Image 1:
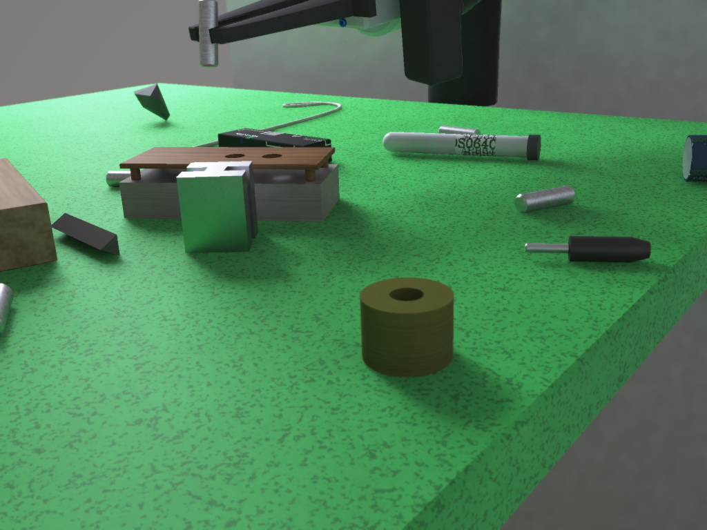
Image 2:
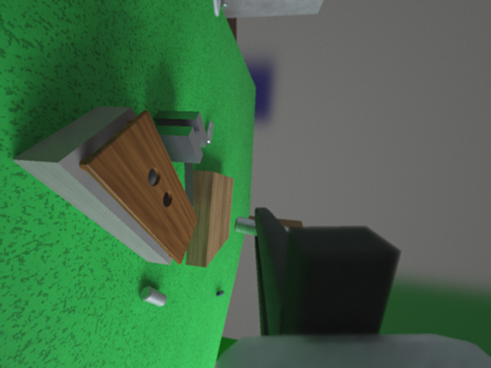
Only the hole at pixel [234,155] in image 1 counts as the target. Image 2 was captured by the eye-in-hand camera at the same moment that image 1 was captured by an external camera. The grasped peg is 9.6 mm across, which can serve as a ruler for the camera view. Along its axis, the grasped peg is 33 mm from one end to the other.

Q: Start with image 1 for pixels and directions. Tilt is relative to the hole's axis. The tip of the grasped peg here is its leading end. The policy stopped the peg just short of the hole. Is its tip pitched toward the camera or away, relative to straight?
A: Its tip is pitched toward the camera.

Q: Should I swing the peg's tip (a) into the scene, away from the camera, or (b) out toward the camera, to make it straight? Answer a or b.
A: a

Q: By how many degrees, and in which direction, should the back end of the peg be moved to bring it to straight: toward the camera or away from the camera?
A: 7.9°, toward the camera

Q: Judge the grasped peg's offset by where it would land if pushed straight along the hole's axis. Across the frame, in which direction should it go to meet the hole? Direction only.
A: right

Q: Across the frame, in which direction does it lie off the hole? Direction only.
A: left

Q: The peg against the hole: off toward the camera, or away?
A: away

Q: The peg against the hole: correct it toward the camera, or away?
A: toward the camera

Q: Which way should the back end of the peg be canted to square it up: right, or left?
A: It should be canted left.

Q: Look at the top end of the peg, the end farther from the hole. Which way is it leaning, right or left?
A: Right

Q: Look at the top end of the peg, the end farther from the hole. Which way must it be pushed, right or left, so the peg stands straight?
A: Left
